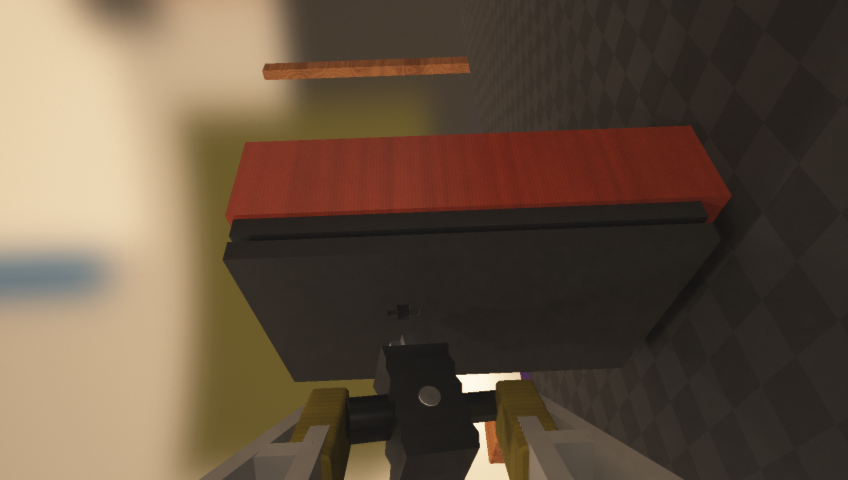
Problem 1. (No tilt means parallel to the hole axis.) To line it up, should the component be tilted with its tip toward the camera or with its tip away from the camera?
Tilt it 13° with its tip toward the camera.

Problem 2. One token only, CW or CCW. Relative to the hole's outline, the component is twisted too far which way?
CW

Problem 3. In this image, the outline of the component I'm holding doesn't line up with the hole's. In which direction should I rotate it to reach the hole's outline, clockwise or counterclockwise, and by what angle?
Counterclockwise, 14°.

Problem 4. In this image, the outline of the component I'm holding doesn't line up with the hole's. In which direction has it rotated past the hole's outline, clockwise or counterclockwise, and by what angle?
Clockwise, 14°.

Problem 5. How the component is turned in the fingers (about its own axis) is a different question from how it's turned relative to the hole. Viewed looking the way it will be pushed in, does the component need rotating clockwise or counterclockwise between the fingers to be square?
counterclockwise

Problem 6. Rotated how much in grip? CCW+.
-12°

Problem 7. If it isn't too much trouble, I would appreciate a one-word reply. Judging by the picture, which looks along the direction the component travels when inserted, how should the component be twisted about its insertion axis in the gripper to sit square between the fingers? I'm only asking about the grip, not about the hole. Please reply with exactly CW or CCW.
CCW

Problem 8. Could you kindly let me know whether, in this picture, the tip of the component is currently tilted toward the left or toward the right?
The tip is tilted toward the left.
